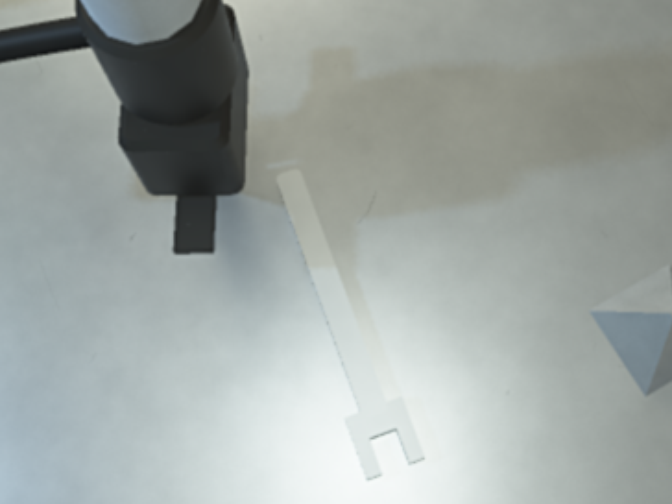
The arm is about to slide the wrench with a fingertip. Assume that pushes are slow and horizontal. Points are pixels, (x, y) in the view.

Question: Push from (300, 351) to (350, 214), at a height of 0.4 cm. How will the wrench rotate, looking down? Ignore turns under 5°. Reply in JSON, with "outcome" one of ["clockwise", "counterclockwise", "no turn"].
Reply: {"outcome": "clockwise"}
